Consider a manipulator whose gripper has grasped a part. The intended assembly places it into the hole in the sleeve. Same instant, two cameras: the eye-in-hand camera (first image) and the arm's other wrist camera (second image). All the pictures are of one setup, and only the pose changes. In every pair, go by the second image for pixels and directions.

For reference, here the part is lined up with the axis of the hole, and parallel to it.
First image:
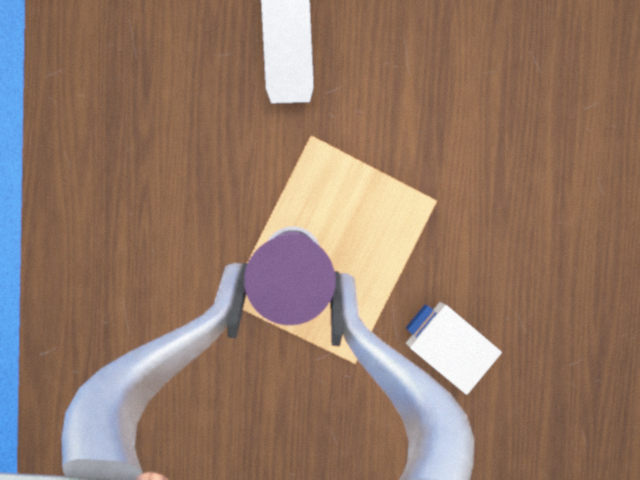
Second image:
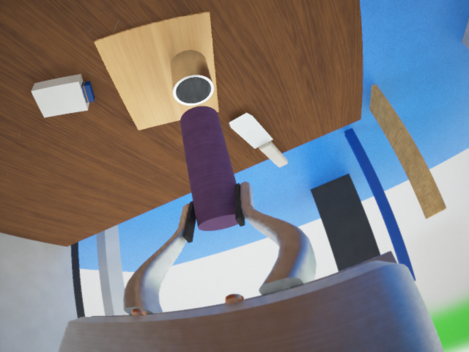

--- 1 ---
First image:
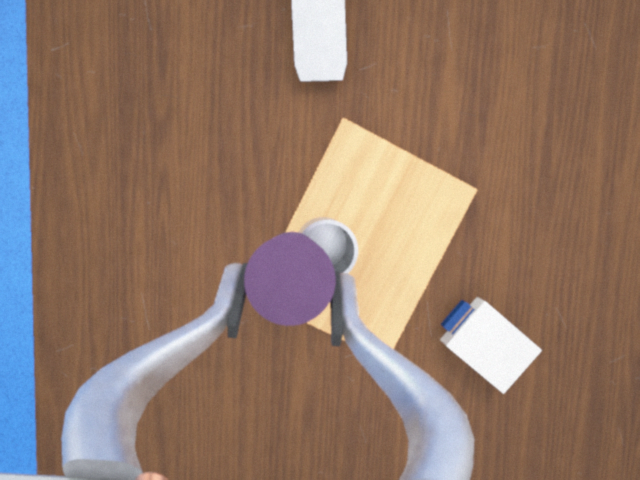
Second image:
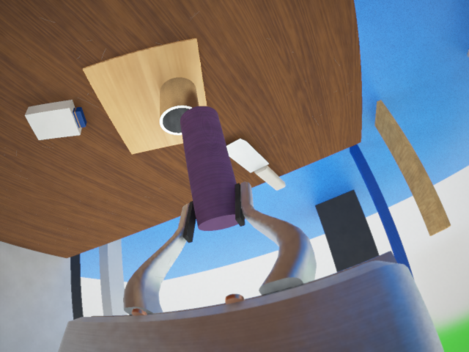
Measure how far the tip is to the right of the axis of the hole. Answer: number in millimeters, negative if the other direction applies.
+12

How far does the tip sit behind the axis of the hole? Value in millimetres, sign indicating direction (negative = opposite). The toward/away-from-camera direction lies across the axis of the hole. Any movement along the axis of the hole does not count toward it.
-10
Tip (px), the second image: (199, 119)

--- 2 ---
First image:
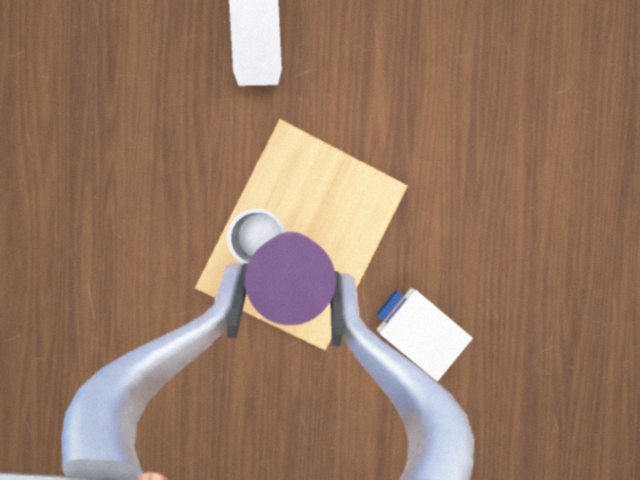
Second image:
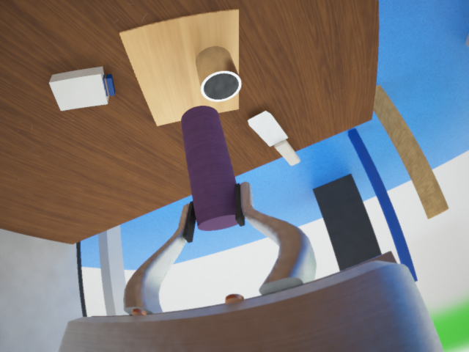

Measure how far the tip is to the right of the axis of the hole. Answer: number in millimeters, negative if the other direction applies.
-19
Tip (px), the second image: (200, 119)

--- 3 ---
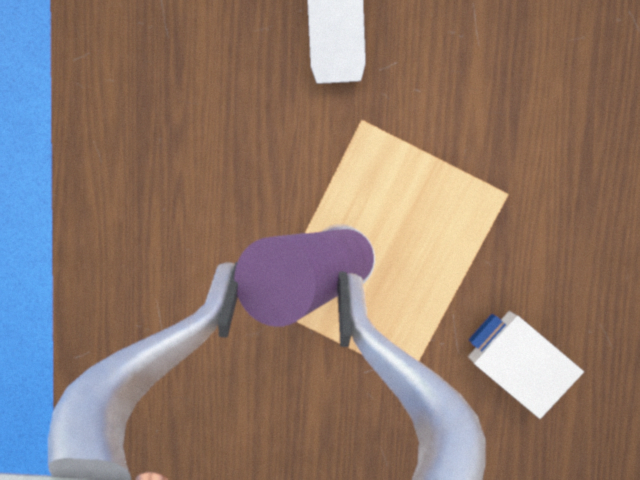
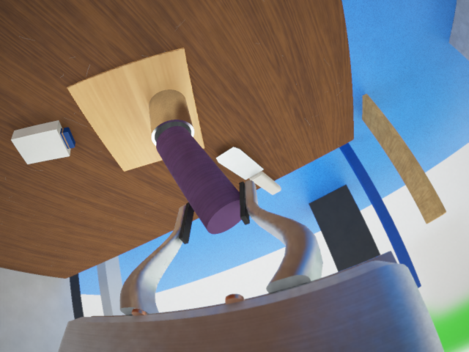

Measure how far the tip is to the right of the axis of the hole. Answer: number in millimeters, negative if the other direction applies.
-1

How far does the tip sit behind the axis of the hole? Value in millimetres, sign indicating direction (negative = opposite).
+2
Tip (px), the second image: (173, 142)
